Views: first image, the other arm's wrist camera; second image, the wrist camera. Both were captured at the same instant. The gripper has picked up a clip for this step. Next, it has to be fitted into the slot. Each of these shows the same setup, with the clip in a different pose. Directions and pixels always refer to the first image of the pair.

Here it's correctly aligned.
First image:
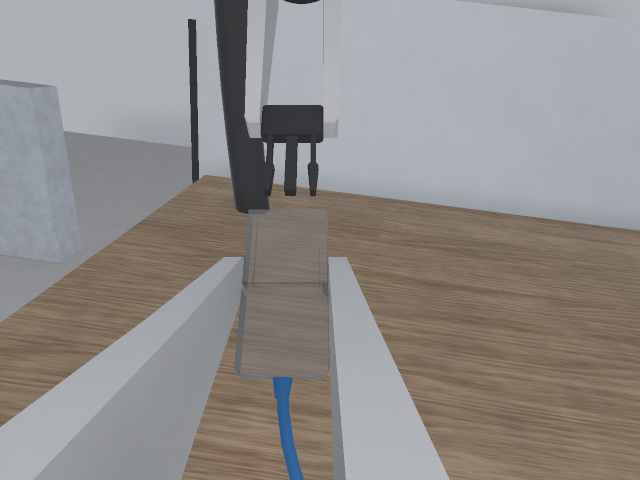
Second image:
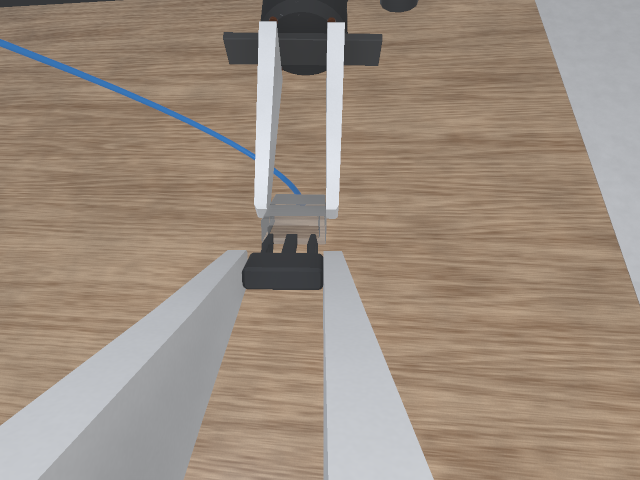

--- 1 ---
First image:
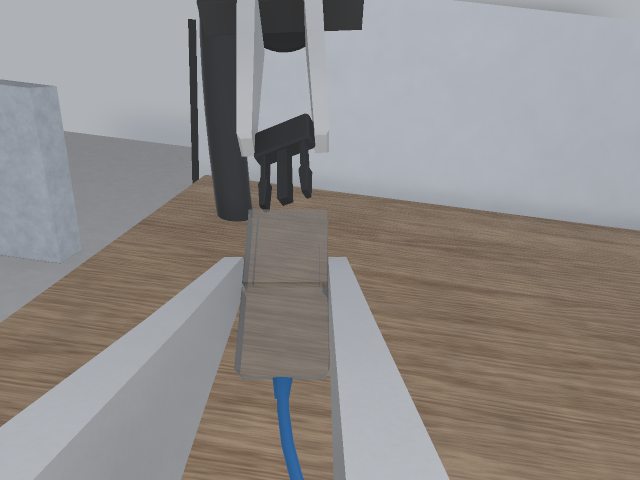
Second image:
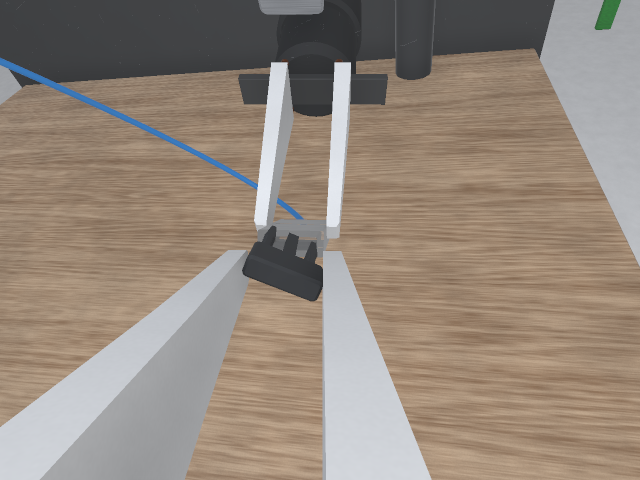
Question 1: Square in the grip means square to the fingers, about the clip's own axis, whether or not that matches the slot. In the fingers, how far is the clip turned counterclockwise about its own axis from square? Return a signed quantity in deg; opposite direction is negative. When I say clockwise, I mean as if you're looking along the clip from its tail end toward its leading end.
-22.6

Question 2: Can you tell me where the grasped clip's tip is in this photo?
[285, 201]

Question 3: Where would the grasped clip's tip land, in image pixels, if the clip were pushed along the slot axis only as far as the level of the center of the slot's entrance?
[284, 213]

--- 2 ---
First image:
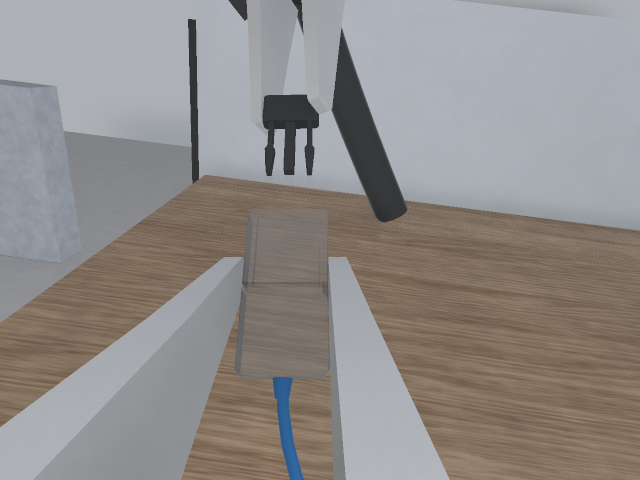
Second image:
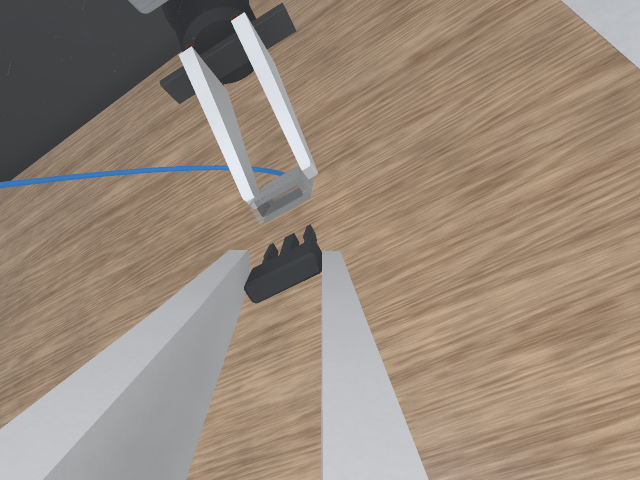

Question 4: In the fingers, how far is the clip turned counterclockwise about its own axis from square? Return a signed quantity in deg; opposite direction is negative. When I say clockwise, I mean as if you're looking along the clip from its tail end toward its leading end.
28.1

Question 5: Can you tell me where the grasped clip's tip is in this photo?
[288, 172]

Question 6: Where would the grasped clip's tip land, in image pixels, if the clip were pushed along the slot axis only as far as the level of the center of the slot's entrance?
[286, 232]

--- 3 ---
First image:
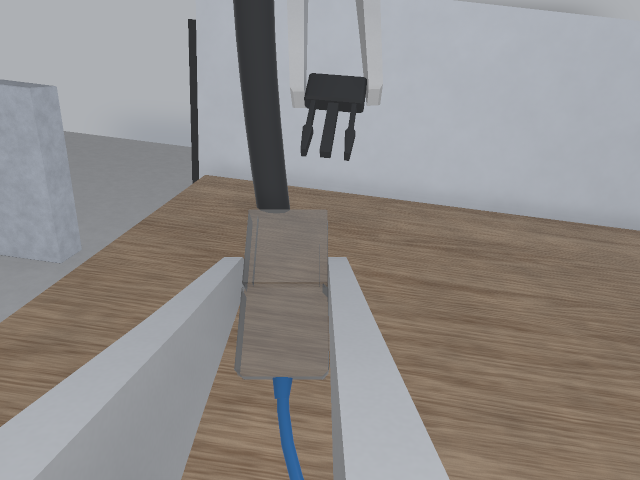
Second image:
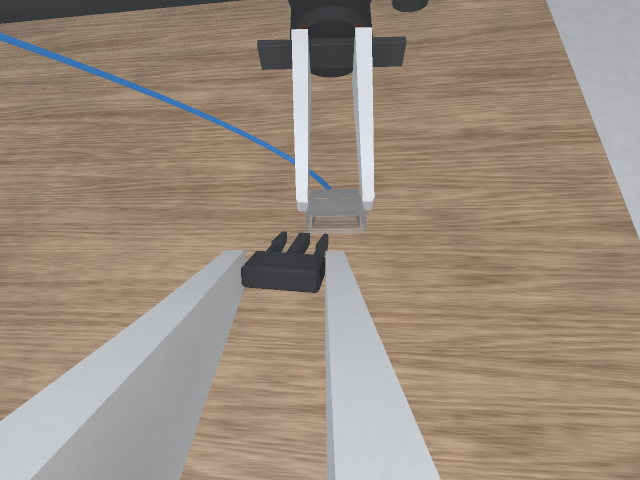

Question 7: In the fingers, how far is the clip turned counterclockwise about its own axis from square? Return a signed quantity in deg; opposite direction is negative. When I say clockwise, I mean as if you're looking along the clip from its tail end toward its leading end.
0.1

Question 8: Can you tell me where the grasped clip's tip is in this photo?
[324, 154]

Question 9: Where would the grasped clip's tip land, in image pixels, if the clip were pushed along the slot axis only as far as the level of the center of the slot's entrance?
[325, 215]

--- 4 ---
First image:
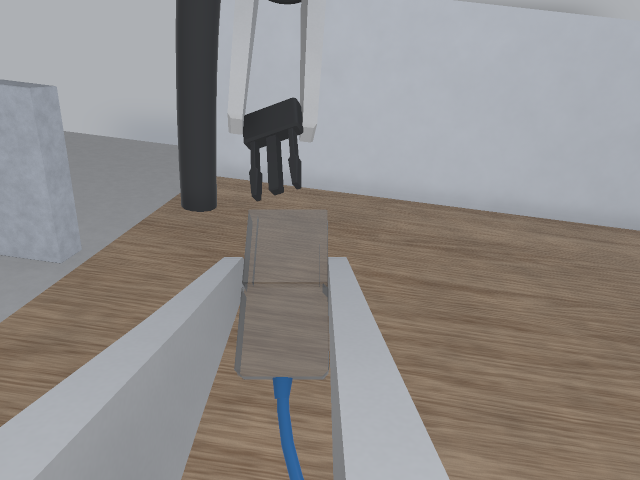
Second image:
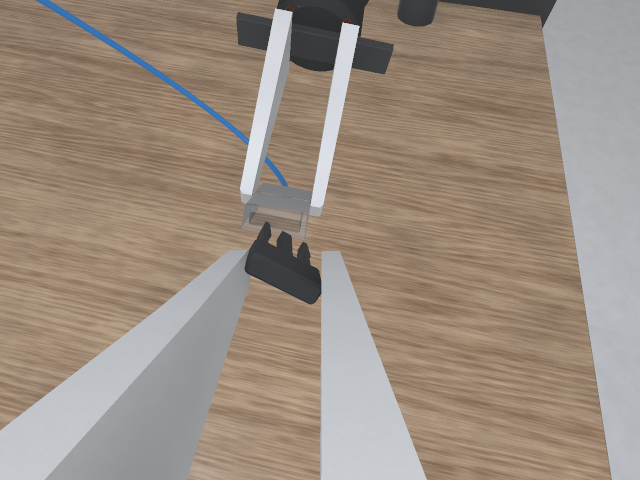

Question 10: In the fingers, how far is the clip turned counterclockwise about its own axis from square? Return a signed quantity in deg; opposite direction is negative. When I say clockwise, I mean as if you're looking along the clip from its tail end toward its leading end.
-30.9

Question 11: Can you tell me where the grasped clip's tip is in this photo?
[276, 192]

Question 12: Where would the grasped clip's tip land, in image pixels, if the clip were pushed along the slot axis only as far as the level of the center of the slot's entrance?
[274, 219]
